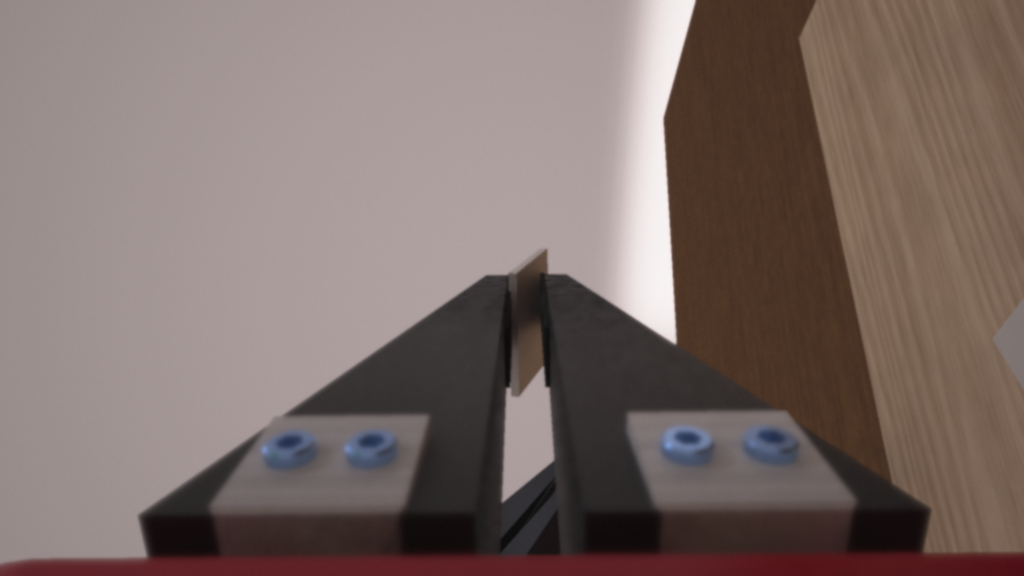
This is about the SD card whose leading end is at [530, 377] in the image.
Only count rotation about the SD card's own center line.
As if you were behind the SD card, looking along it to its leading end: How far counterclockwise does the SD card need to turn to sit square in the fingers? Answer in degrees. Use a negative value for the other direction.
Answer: 19
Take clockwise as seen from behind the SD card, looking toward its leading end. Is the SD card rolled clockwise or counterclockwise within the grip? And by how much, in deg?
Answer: clockwise, 19 degrees
